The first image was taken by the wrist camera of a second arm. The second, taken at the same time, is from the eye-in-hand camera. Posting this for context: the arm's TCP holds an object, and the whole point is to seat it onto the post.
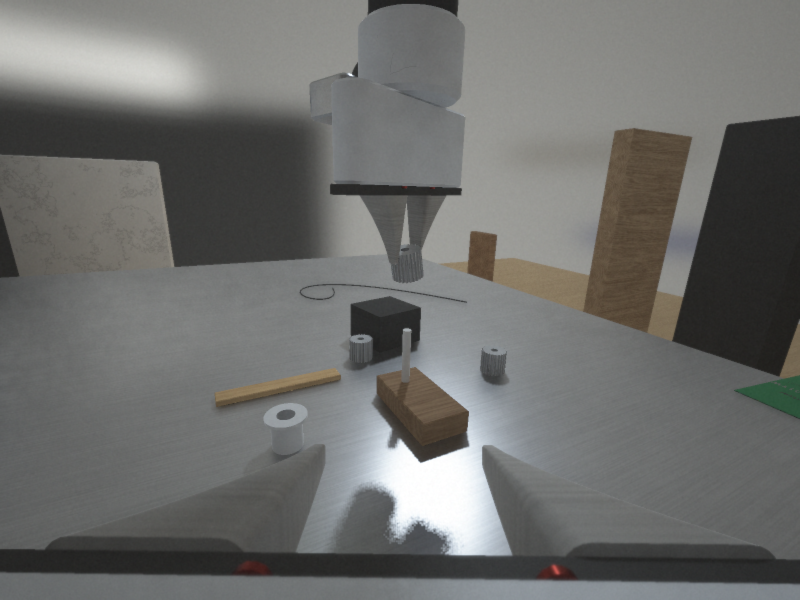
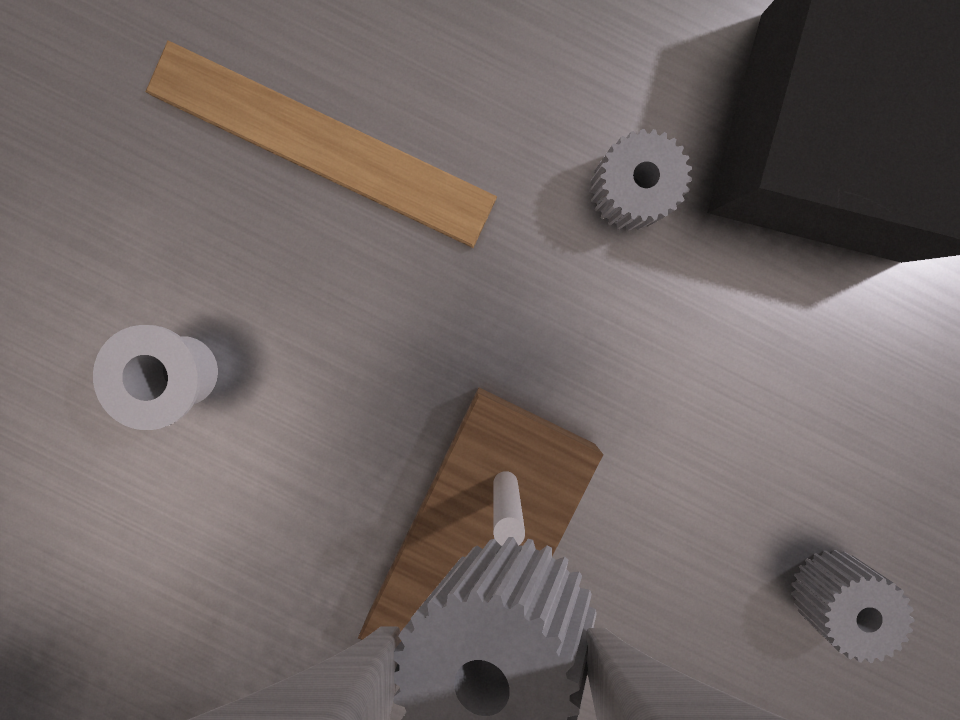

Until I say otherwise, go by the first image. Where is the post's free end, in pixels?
(407, 330)
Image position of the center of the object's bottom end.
(408, 276)
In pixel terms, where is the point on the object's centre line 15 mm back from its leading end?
(405, 257)
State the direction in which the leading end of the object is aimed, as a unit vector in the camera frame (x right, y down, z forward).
[0.12, 0.88, 0.46]
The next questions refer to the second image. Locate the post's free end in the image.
(509, 533)
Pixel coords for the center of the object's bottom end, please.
(517, 614)
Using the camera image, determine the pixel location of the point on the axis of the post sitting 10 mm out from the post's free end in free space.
(510, 548)
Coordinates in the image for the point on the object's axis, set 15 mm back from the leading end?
(493, 663)
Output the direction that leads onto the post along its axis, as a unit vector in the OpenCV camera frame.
[0.02, -0.05, 1.00]
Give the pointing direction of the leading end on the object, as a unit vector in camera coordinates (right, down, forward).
[0.25, -0.06, 0.97]
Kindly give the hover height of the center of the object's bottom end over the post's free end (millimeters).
42
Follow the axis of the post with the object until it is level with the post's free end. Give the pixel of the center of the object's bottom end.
(510, 529)
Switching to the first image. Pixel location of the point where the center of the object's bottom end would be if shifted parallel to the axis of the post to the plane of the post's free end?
(406, 329)
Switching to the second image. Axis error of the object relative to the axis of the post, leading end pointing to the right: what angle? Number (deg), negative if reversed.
13
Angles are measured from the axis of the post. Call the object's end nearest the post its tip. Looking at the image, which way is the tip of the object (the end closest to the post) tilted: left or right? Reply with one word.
right
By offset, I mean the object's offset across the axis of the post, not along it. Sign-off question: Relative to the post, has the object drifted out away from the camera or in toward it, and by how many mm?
In toward the camera, 1 mm
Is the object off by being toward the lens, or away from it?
Toward the lens, 1 mm.
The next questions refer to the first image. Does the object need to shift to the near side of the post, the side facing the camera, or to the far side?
near
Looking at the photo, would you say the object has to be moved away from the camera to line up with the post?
No
